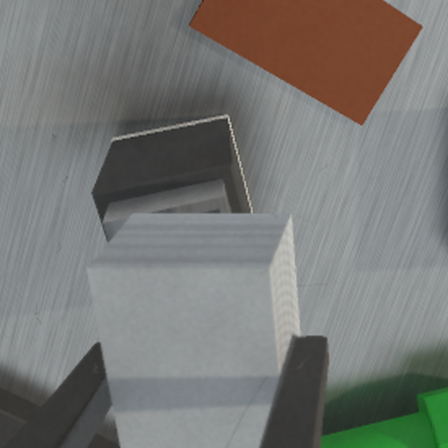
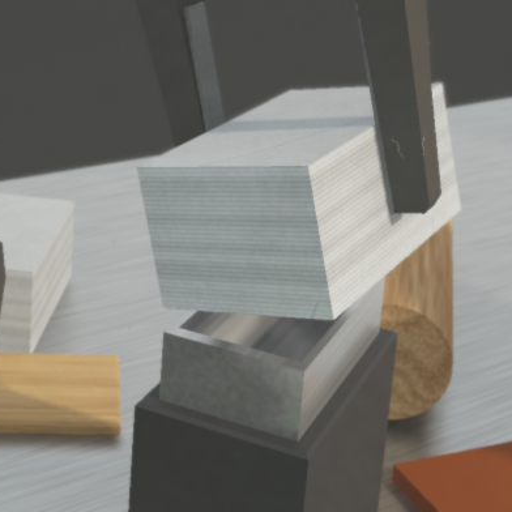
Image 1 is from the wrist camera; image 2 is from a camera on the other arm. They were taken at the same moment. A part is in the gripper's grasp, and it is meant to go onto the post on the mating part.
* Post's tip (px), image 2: (281, 300)

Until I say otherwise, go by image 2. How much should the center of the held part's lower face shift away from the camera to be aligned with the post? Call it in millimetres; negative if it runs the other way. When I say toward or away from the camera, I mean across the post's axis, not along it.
+3.7

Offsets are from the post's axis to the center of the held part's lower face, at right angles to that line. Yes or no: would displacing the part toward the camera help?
No
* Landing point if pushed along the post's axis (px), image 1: (224, 299)
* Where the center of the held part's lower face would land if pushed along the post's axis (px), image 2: (315, 314)
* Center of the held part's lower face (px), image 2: (320, 257)
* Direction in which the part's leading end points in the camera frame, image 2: [0.17, 0.98, 0.14]

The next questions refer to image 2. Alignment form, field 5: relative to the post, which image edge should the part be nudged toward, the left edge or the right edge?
Left edge

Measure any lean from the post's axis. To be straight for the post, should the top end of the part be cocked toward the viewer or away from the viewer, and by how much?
Toward the viewer, 4.0°

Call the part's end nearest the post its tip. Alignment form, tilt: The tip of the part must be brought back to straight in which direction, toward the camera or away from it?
The tip must be brought back 4.0° away from the camera.
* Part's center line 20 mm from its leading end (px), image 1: (197, 382)
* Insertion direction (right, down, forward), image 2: [-0.07, 0.97, 0.24]
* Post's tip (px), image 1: (190, 299)

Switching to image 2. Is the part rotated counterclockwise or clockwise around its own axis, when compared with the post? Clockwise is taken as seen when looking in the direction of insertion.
Clockwise

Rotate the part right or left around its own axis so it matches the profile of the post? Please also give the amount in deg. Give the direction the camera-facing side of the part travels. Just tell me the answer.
Right, 8.2°
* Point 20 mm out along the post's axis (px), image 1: (188, 348)
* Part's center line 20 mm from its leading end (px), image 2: (299, 133)
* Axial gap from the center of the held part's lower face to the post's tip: 9.7 mm
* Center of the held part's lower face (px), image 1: (225, 321)

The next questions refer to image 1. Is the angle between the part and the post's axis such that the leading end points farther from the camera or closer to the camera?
Closer
